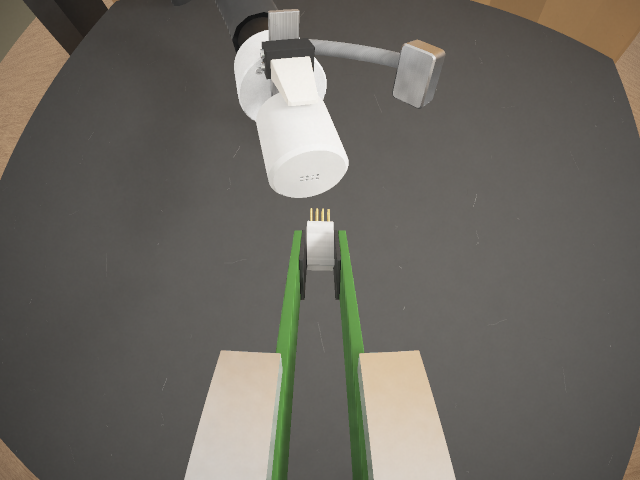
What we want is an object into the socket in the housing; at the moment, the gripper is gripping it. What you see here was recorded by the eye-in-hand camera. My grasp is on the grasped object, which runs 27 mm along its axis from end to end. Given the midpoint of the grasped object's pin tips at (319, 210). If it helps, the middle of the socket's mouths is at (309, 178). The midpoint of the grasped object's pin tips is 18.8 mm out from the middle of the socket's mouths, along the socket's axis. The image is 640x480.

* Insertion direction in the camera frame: [-0.26, -0.87, 0.42]
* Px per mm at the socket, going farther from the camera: 1.2
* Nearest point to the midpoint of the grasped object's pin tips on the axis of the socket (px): (319, 210)
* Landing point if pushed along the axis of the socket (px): (309, 177)
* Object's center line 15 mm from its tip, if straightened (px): (328, 239)
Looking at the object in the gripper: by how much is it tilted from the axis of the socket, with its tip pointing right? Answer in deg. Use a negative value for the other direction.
14.4
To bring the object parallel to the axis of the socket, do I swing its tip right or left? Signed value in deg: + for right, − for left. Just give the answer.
-14.4
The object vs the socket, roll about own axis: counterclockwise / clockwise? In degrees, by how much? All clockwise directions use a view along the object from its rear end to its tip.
0.0 degrees
